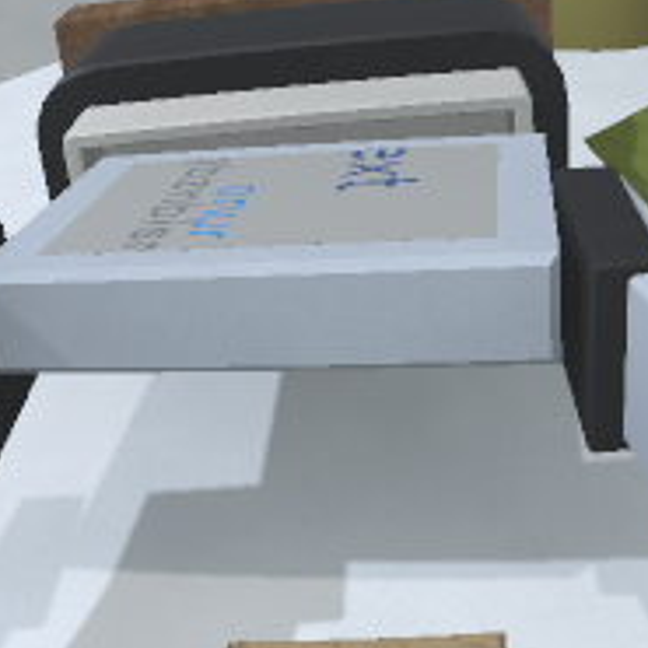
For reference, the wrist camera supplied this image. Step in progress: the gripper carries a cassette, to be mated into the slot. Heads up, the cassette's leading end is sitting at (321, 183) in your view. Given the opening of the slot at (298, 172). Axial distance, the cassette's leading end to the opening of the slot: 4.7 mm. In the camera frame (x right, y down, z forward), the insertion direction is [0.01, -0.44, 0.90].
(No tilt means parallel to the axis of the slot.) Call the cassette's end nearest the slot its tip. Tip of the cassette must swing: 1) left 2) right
1
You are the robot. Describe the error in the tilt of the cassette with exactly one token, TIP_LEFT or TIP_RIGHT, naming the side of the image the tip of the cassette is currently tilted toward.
TIP_RIGHT
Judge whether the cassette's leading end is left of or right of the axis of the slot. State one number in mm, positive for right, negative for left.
3.2
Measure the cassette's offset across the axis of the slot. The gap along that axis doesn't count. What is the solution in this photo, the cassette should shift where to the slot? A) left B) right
A
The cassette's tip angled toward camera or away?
away
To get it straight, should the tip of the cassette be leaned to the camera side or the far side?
Lean it 3° to the camera side.
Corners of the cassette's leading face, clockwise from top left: (114, 161), (535, 139), (538, 209), (125, 226)
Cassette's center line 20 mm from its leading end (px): (293, 238)
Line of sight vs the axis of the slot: 22°
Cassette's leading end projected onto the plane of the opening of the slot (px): (322, 170)
